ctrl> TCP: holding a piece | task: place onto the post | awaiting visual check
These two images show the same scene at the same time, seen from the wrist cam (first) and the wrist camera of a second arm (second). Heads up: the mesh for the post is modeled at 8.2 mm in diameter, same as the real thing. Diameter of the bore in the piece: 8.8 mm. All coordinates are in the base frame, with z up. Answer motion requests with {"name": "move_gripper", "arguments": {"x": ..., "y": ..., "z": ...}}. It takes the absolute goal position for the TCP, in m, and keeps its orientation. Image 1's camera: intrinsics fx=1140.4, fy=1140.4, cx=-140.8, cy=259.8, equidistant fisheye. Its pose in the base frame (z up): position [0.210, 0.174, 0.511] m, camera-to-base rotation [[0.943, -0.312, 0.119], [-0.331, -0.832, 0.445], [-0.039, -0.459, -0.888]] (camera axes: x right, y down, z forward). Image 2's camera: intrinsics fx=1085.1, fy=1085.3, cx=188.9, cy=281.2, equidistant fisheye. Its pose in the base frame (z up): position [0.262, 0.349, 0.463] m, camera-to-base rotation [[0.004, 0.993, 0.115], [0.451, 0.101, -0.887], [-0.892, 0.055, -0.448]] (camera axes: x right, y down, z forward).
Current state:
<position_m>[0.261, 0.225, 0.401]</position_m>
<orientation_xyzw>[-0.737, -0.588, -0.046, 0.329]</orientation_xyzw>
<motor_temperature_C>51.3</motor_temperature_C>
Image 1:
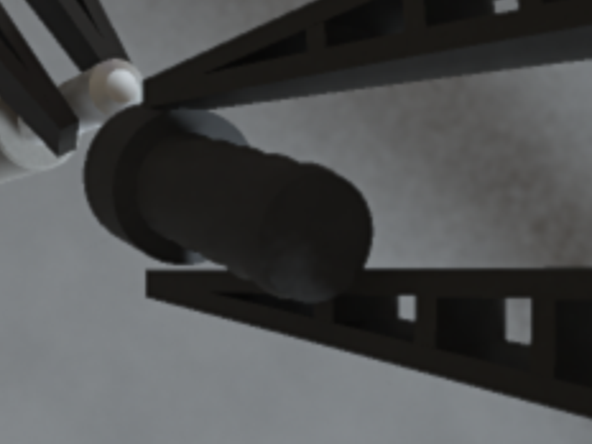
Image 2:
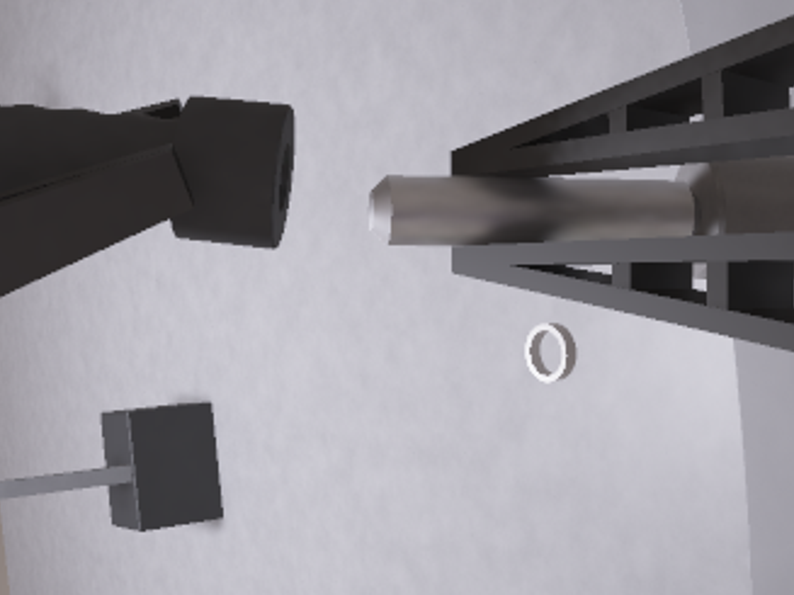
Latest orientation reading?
[-0.737, -0.588, -0.046, 0.329]

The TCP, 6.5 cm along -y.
{"name": "move_gripper", "arguments": {"x": 0.261, "y": 0.160, "z": 0.401}}
